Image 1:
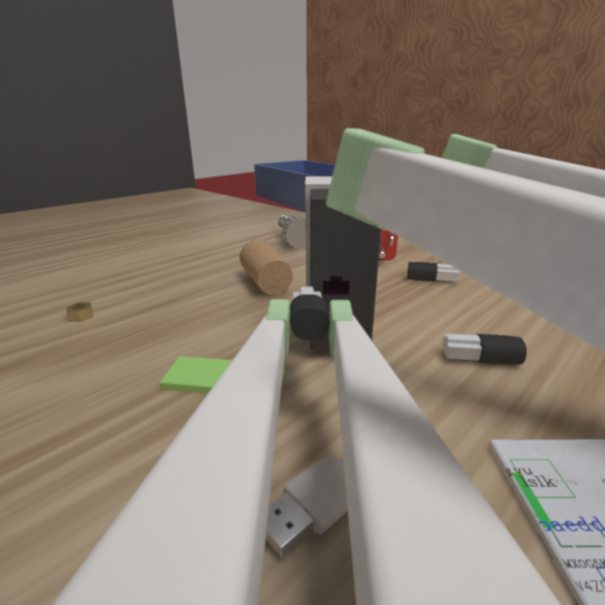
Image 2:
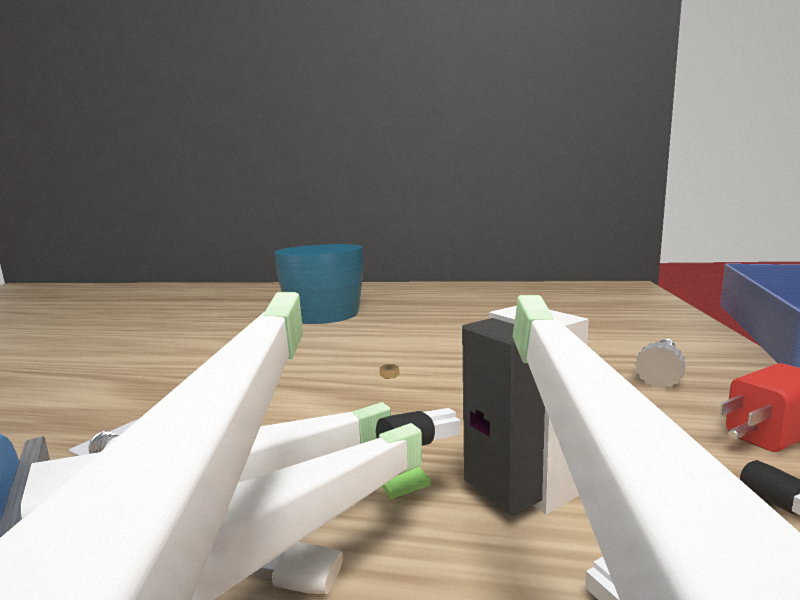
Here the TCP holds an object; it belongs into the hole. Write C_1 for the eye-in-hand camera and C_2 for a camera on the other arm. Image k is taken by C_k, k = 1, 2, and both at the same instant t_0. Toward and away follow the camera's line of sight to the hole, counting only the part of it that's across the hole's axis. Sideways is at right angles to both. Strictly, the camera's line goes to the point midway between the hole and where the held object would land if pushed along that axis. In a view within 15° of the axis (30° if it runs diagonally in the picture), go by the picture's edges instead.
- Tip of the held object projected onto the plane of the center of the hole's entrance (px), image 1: (306, 294)
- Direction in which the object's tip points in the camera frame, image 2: [0.81, 0.02, 0.58]
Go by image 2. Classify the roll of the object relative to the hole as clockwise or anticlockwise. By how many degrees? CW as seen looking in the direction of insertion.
Clockwise, 0.7 deg
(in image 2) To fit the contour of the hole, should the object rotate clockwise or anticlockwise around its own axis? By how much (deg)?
Anticlockwise, 0.7 deg
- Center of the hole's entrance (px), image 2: (479, 423)
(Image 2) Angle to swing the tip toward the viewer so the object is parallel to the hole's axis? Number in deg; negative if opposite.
8.2
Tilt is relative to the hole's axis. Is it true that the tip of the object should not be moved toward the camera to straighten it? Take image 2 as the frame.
No
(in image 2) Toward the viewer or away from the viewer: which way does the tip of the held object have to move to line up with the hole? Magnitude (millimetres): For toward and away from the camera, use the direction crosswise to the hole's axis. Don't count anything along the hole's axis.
Toward, 12.6 mm
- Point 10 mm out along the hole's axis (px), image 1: (337, 297)
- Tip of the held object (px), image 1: (306, 299)
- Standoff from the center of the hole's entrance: 4.8 mm
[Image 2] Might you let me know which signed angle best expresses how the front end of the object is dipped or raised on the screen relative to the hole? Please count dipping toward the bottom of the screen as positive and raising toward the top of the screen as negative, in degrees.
+6.9°
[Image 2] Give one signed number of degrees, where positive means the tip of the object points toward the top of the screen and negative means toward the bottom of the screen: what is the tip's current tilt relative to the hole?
-6.9
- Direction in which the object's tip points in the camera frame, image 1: [-0.03, -0.27, 0.96]
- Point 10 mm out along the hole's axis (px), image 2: (461, 430)
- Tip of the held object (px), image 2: (451, 422)
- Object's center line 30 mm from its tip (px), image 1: (309, 320)
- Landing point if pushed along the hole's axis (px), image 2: (459, 418)
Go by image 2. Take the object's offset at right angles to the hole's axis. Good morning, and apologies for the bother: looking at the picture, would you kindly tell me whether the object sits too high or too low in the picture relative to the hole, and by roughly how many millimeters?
Too high, by 4.8 mm
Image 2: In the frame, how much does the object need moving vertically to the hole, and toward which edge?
4.8 mm, toward the bottom edge
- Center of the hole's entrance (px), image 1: (336, 287)
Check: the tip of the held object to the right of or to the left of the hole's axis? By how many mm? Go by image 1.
Left, 13.3 mm
